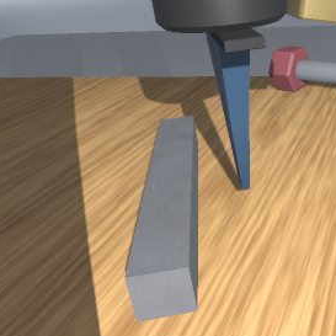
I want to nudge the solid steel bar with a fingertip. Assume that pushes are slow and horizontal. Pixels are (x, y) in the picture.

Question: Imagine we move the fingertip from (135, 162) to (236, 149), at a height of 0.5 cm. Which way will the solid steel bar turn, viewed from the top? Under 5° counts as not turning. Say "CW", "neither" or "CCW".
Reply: CW

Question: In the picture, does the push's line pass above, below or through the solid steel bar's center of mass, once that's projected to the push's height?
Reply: Above it

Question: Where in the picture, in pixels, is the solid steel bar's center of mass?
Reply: (173, 188)
